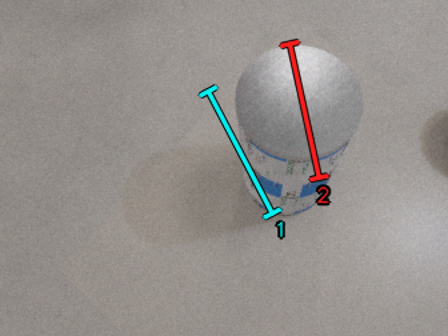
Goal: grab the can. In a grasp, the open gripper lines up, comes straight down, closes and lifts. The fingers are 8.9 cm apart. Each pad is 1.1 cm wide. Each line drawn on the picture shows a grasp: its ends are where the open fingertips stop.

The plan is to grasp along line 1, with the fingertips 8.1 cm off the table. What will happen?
It slips out as the fingers close.
